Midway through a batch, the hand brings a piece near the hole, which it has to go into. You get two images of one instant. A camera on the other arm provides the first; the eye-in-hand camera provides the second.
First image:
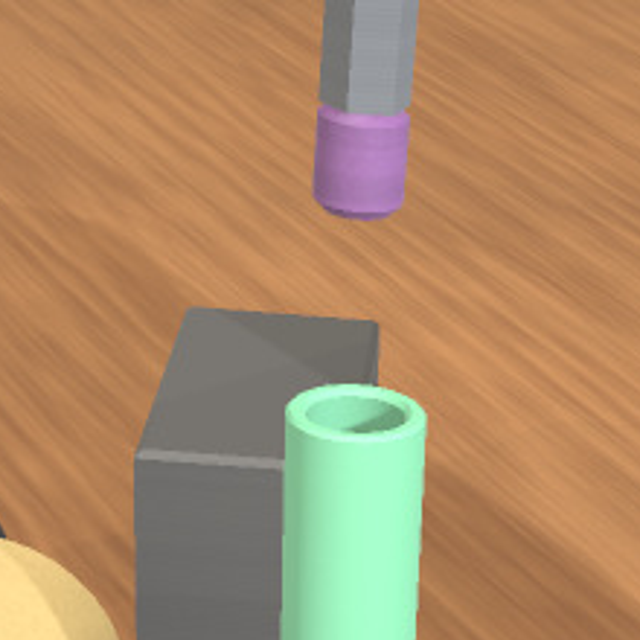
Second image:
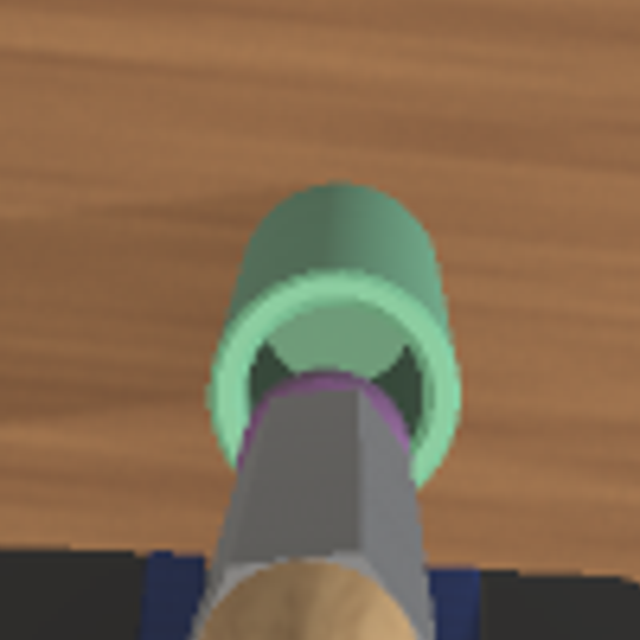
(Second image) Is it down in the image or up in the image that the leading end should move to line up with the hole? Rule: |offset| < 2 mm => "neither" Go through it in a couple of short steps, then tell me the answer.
Leading end at [325, 451], hole at [334, 396]
Gap along the axis ≈ 18.8 mm
Pushed straight in, it lands at [328, 404]
Its miss has a component of 8.4 px down in the image
Scale that way ≈ 19.44 px/mm
Offset = 8.4 / 19.44 = 0.4 mm
Final answer: neither

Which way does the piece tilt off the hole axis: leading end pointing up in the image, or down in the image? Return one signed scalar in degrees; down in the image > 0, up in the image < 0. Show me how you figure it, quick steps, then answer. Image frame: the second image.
Leading end at [325, 451]
50 mm back along its center line: [316, 562]
If it were straight, that would be at [315, 622]
The difference has a component of 59.3 px up in the image
At about 27.03 px/mm, that's 59.3 / 27.03 = 2.2 mm
Its back end leans asin(2.2 / 50) = 3° that way, so its leading end points down in the image
Final answer: 3
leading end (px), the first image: [356, 209]
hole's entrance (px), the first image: [356, 410]
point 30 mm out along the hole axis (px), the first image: [367, 82]
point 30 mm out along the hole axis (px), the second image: [331, 472]
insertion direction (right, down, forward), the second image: [-0.02, -0.06, 1.00]
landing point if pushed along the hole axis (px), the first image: [350, 409]
